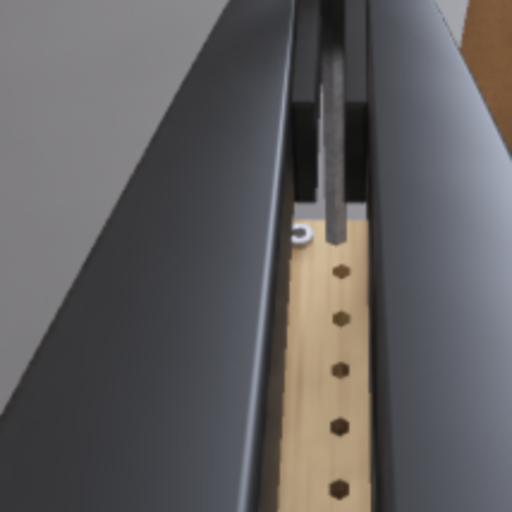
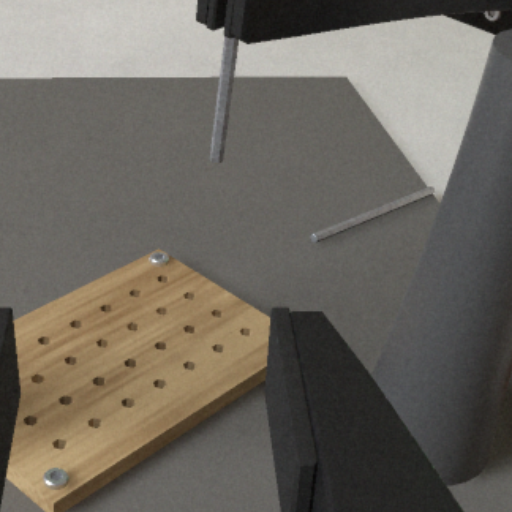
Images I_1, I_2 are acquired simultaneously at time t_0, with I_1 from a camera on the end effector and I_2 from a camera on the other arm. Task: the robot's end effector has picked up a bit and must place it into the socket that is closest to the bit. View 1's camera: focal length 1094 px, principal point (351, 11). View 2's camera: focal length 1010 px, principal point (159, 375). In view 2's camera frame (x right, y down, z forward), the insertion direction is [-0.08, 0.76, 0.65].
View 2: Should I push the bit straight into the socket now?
Yes. It's lined up and straight, so slide it straight in.
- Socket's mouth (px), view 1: (339, 489)
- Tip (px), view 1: (336, 238)
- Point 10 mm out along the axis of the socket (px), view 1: (339, 459)
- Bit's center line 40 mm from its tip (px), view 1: (333, 23)
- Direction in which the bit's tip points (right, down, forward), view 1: [0.00, 0.80, 0.60]
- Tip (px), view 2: (216, 160)
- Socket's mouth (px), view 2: (190, 365)
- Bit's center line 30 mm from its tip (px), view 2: (230, 47)
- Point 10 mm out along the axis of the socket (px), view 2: (193, 339)
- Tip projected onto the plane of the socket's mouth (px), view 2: (190, 365)
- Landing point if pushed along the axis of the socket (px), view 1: (339, 489)
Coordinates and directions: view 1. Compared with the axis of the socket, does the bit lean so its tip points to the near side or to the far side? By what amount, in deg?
0°
